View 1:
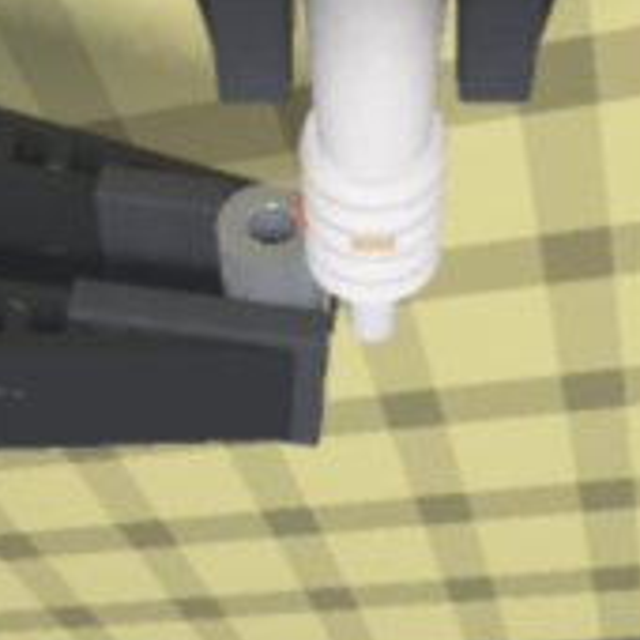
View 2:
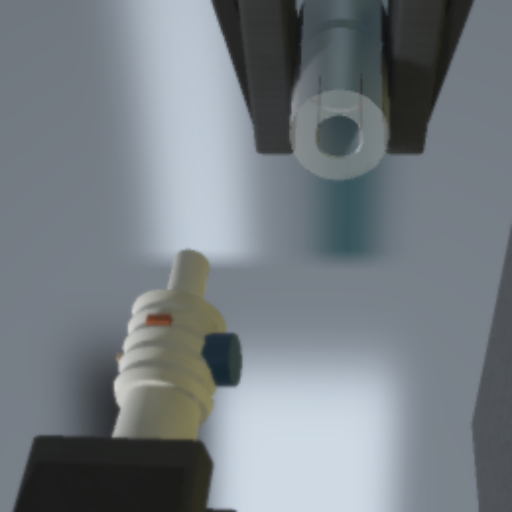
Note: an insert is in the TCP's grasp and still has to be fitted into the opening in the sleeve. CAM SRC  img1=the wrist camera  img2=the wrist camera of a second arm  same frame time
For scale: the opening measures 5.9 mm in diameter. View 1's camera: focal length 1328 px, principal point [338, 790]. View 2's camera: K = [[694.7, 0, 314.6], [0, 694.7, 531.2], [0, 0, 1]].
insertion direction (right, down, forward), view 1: [0.02, 0.39, 0.92]
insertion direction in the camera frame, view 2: [0.03, -0.92, 0.39]
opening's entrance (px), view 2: [339, 137]
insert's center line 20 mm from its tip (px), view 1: [373, 172]
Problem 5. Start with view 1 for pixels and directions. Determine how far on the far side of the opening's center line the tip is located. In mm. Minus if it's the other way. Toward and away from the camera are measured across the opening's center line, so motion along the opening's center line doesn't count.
-22.4
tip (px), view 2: [192, 262]
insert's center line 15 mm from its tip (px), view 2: [174, 347]
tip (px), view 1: [372, 321]
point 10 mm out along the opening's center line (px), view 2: [337, 194]
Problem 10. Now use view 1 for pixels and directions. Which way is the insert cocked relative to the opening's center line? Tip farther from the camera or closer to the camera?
farther
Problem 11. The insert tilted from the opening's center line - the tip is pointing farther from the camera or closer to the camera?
farther
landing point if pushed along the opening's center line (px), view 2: [197, 219]
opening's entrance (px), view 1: [272, 224]
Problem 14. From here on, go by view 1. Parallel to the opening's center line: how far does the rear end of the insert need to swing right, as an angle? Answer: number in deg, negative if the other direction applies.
0
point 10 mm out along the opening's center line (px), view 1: [266, 152]
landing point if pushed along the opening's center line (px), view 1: [371, 375]
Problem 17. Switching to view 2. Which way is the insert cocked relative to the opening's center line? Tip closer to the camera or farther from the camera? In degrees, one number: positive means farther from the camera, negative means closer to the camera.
-1
